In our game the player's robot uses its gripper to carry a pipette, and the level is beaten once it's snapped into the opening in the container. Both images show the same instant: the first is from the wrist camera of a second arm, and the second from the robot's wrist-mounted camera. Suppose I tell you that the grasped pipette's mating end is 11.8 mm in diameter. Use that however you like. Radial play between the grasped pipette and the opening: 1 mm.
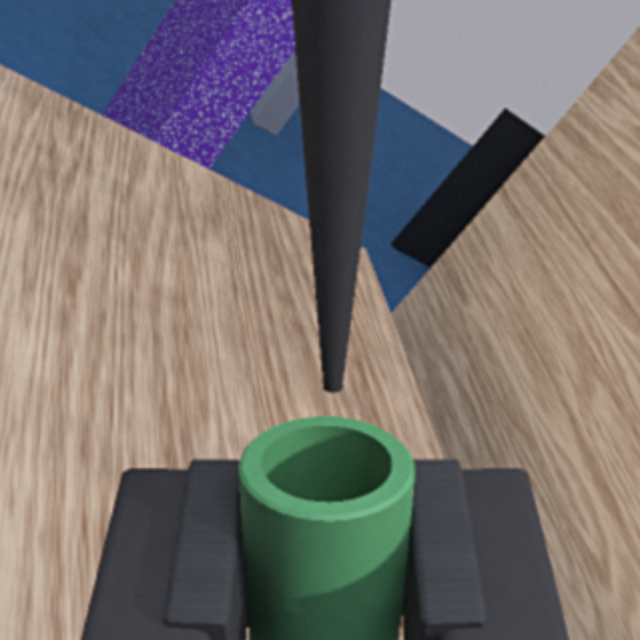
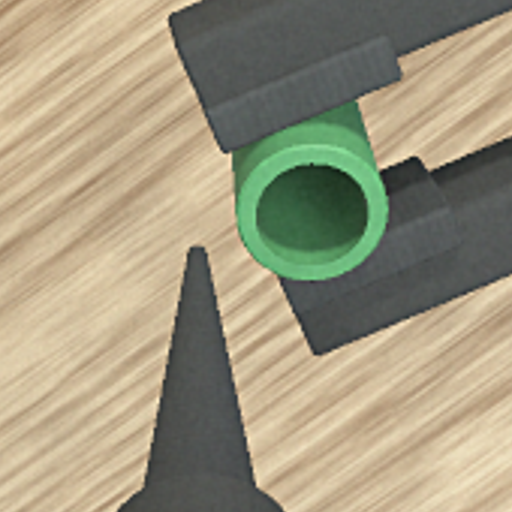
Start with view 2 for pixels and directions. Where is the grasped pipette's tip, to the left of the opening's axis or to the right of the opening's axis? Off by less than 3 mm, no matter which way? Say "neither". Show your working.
Leading end at (197, 253), opening at (312, 215)
Gap along the axis ≈ 0.2 mm
Pushed straight in, it lands at (197, 252)
Its miss has a component of 118.2 px left
Scale that way ≈ 8.21 px/mm
Offset = 118.2 / 8.21 = 14.4 mm
Answer: left

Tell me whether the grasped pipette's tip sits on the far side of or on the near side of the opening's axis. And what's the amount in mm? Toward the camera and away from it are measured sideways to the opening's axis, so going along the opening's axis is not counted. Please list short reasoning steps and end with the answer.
View 2: leading end at (197, 253), opening at (312, 215)
View 1: leading end at (332, 387), opening at (327, 461)
Let g be the gap along the axis, d the offset away from view 2's camera, and s the offset to the right in view 2
s ≈ -14.4 mm
In view 2 it looks 2.0 mm out along the axis: 0.45 g + 0.89 d + 0.09 s = 2.0
In view 1 it looks 8.9 mm out along the axis: 0.81 g + 0.16 d - 0.57 s = 8.9
Solving: g = 0.1 mm, d = 3.6 mm
Answer: far side, 3.6 mm
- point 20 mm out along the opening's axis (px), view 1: (330, 290)
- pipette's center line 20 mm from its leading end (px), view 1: (336, 232)
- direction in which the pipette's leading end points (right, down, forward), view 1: [-0.02, 0.91, 0.41]
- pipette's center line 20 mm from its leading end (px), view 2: (198, 337)
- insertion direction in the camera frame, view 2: [0.00, -0.47, 0.88]
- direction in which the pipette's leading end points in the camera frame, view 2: [0.00, -0.47, 0.88]
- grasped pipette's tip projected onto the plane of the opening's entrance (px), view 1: (332, 388)

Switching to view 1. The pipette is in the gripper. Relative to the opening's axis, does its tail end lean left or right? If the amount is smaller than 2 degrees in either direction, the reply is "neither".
neither

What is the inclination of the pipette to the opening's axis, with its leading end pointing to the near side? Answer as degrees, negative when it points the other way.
0

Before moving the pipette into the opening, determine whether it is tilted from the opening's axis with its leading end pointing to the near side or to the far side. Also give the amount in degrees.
0 degrees
